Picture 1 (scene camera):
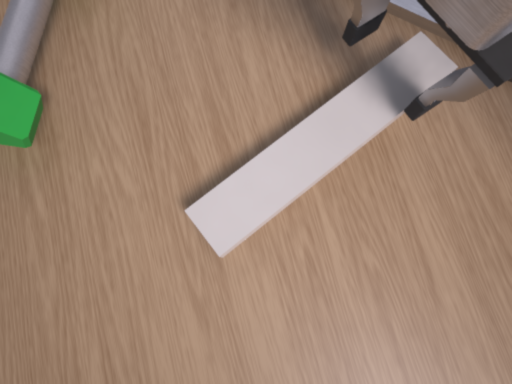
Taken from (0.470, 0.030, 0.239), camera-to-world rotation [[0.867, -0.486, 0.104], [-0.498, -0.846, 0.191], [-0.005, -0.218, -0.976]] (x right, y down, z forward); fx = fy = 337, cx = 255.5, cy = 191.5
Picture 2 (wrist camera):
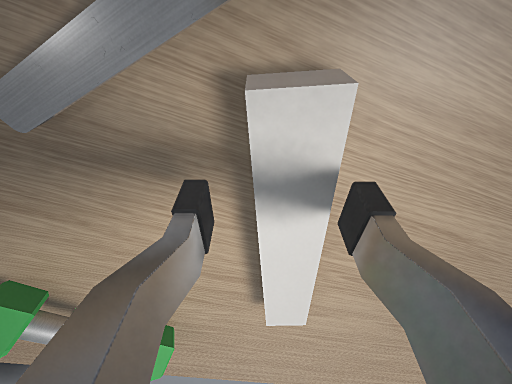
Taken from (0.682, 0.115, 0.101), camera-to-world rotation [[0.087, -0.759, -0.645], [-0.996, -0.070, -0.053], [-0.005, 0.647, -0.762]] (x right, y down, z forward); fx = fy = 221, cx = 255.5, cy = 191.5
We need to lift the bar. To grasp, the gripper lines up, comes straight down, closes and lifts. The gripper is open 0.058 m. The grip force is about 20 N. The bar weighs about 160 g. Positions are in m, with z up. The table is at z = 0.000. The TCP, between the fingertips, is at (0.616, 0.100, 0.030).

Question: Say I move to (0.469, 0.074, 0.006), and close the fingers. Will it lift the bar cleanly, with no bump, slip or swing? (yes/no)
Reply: yes

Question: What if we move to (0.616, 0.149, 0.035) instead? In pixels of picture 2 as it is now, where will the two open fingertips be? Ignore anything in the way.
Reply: (90, 202) and (231, 204)

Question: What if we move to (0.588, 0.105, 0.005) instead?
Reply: (211, 207) and (307, 208)
